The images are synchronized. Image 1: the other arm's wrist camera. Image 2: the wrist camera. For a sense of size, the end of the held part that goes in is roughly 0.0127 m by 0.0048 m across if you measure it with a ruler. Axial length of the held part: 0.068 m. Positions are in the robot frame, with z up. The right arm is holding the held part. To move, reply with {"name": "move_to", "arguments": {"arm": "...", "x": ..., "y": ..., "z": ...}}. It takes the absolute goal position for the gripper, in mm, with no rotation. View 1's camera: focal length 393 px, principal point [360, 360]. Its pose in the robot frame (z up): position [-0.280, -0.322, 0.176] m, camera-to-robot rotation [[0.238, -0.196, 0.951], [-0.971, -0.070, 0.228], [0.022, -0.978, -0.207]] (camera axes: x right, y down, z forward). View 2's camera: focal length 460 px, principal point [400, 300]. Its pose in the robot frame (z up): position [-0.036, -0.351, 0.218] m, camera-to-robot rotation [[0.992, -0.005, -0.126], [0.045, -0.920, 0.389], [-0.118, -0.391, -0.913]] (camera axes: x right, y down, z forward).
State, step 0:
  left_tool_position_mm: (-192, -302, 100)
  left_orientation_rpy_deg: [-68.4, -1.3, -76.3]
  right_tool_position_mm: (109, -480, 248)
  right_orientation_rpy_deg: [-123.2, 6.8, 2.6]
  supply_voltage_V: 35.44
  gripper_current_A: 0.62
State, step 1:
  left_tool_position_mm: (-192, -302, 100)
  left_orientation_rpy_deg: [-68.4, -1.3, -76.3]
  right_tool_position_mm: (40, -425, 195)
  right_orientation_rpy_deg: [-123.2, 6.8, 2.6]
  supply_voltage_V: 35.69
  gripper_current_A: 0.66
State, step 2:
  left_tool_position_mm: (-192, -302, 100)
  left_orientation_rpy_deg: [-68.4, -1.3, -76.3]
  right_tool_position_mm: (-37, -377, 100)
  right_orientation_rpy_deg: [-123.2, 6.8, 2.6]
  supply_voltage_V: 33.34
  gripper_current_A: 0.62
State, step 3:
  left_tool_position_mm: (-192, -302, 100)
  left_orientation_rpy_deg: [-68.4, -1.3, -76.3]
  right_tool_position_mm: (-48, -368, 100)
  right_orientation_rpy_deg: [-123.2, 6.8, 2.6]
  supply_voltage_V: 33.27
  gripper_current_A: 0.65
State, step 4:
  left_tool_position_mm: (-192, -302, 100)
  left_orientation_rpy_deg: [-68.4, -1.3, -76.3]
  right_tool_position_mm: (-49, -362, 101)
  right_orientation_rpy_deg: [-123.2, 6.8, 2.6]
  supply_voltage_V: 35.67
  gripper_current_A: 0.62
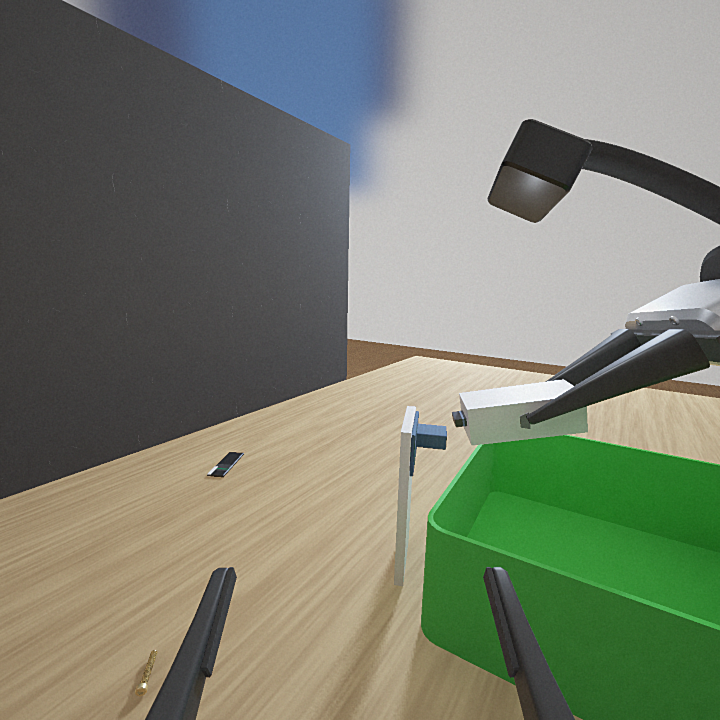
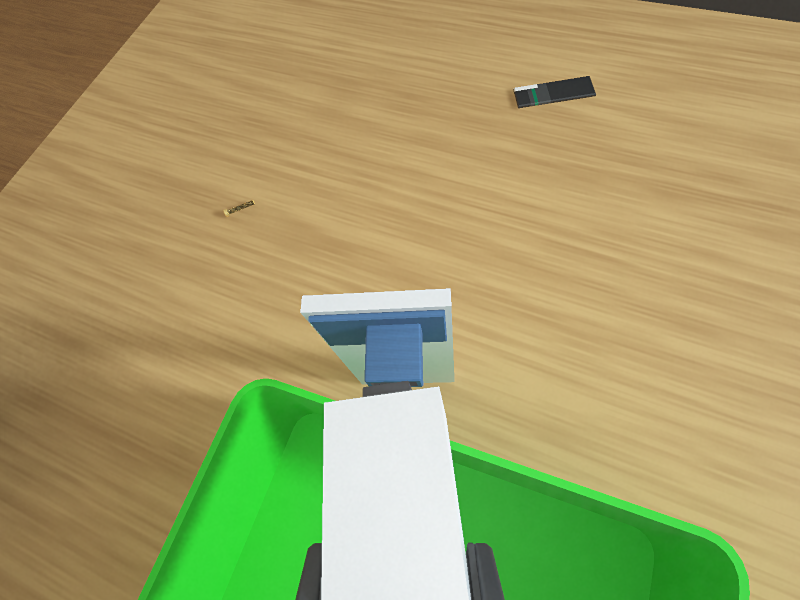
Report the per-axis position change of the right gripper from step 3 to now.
(-1, 6, 1)
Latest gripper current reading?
0.62 A
